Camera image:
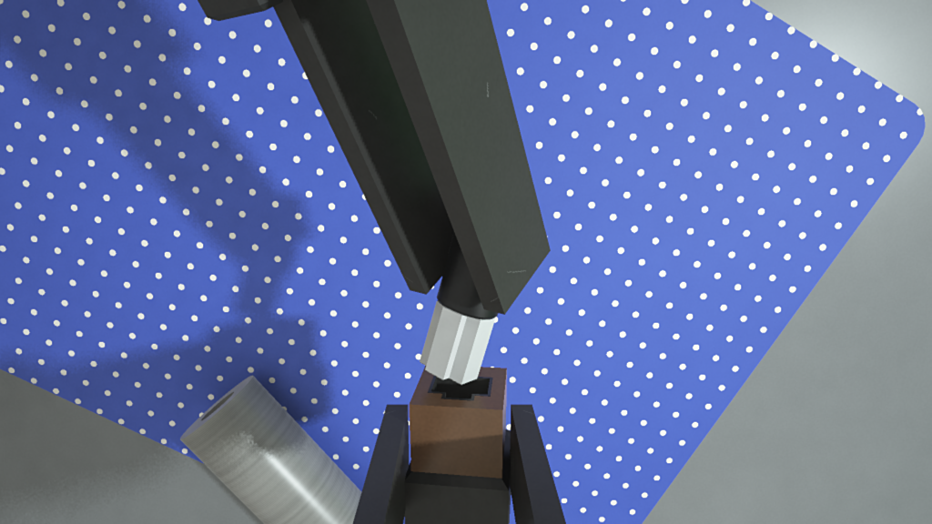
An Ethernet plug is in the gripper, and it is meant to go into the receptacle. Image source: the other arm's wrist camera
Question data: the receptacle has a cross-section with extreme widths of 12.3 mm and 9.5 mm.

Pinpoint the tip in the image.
(447, 371)
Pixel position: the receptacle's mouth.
(461, 385)
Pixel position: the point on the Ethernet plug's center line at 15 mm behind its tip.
(466, 308)
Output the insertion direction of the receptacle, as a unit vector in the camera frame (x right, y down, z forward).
[0.01, 0.97, 0.25]
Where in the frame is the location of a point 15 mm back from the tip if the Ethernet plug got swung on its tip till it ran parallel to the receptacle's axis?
(447, 307)
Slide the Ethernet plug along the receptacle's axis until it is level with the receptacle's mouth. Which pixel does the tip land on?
(448, 382)
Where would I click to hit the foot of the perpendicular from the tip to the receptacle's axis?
(461, 373)
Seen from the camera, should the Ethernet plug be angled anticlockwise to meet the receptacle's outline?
Yes
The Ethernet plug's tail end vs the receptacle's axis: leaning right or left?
right
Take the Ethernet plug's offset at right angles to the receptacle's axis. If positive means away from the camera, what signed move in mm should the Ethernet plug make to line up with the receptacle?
-1.1 mm
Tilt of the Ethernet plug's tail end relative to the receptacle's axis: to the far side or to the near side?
far side
